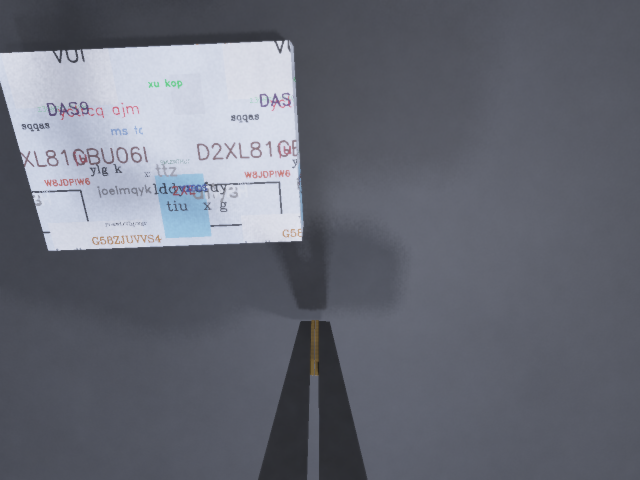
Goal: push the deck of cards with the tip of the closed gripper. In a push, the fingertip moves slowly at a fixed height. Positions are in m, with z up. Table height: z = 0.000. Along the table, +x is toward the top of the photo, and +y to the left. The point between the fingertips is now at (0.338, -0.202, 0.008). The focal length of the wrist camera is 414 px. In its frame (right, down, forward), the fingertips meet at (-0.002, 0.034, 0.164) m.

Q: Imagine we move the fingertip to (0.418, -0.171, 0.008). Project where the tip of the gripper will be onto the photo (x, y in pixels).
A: (219, 116)

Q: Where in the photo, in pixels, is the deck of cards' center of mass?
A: (168, 150)

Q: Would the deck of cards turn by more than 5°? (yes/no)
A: yes

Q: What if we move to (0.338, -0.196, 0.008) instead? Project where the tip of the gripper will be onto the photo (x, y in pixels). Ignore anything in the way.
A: (297, 326)

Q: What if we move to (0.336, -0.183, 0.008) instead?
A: (266, 329)

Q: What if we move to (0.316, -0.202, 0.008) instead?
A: (315, 372)

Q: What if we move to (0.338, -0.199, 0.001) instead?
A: (306, 316)

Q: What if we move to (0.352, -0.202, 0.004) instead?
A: (314, 289)

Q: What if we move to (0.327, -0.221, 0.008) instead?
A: (360, 348)
